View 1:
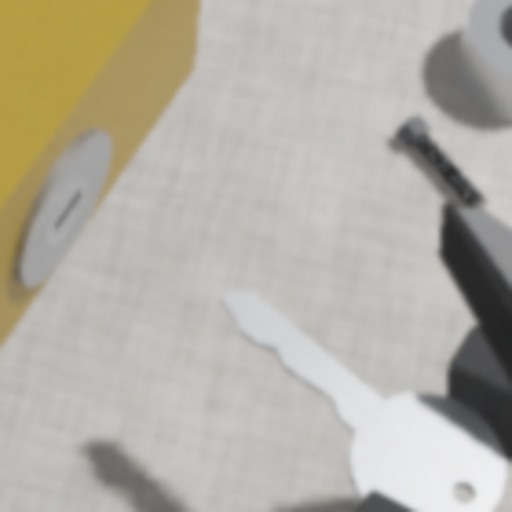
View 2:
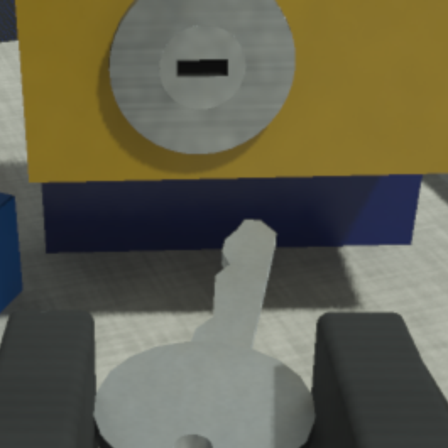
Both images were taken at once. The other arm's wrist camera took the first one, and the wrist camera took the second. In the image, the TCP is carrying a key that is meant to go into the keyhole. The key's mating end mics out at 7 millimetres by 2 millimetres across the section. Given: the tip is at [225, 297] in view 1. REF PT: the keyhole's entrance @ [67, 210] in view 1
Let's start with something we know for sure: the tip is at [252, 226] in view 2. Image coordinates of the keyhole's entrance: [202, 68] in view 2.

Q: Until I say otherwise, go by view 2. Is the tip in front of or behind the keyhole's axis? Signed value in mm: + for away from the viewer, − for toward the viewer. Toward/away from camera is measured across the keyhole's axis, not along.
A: 12.8

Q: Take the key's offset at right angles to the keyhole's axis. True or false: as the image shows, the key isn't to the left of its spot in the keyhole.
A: True

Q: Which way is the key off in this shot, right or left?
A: It's off to the right.

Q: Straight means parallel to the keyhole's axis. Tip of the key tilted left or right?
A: Right
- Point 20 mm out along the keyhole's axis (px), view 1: [174, 265]
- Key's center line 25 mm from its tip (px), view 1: [341, 394]
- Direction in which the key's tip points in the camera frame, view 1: [-0.71, -0.61, 0.35]
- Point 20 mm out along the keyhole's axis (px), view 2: [213, 123]
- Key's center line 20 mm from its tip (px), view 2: [232, 304]
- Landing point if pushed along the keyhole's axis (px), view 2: [232, 141]
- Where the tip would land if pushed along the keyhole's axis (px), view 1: [84, 224]

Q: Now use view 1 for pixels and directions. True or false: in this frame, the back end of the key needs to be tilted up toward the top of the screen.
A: True

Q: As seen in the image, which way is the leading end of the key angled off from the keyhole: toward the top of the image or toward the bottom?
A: top

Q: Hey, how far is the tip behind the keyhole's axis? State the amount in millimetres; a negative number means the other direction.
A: 13.0

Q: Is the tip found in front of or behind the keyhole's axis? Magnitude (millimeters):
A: 13.0 mm behind
